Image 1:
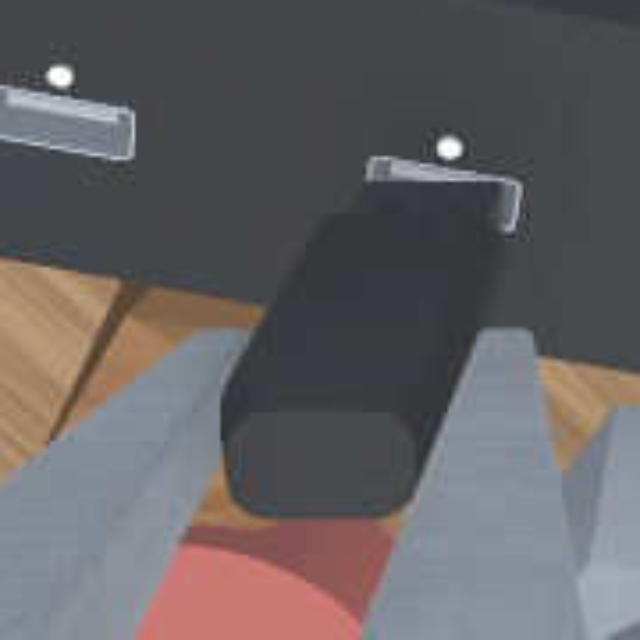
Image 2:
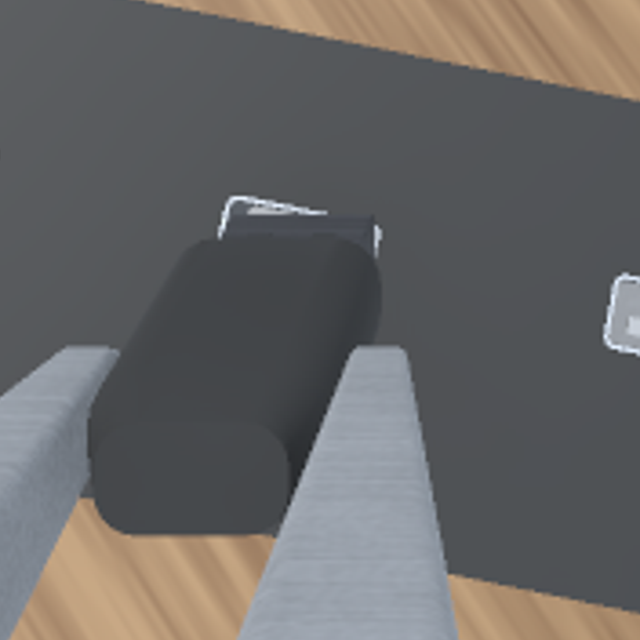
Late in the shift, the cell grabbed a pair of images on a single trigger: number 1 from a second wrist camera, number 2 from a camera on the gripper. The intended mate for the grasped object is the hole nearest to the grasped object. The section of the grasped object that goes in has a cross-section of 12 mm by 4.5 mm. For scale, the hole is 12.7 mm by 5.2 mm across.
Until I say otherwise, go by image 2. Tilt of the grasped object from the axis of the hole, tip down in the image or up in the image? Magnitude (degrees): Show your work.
Tip at (302, 240)
30 mm back along its center line: (229, 395)
If it were straight, that would be at (257, 226)
The difference has a component of 170.0 px down in the image
At about 15.27 px/mm, that's 170.0 / 15.27 = 11.1 mm
Its back end leans asin(11.1 / 30) = 22° that way, so its tip points up in the image
Final answer: up, 22 degrees
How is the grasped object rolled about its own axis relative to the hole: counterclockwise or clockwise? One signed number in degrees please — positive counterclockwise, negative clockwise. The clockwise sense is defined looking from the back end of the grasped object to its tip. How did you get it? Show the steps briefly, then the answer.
Across its tip, its midline runs from (231, 240) to (374, 239)
Matched to the hole, that would run from (232, 226) to (372, 254)
So it's rolled about 11° counterclockwise
Final answer: 11
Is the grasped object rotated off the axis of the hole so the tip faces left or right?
right
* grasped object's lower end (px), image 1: (433, 206)
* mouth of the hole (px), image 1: (442, 193)
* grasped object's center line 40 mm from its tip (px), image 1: (328, 446)
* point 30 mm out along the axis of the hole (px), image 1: (357, 493)
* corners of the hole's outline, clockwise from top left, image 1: (373, 157), (519, 183), (511, 229), (366, 202)
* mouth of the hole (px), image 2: (297, 245)
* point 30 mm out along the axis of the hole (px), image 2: (251, 232)
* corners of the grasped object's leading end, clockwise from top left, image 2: (231, 213), (374, 212), (374, 266), (231, 267)
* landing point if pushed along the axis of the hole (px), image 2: (304, 240)
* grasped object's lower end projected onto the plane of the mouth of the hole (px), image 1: (436, 196)
